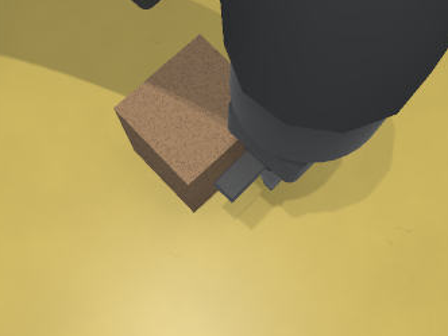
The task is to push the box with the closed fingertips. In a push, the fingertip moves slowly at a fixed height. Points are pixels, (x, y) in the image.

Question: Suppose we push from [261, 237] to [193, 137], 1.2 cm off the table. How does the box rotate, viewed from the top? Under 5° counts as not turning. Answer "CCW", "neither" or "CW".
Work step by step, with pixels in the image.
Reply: In the image, it goes mostly up.
The center of mass is at [196, 130]. Projected to the push's height, it's at [198, 144].
The push's line passes through the center of mass.
Pushing up, through the center of mass, slides it with almost no turn.
Answer: neither
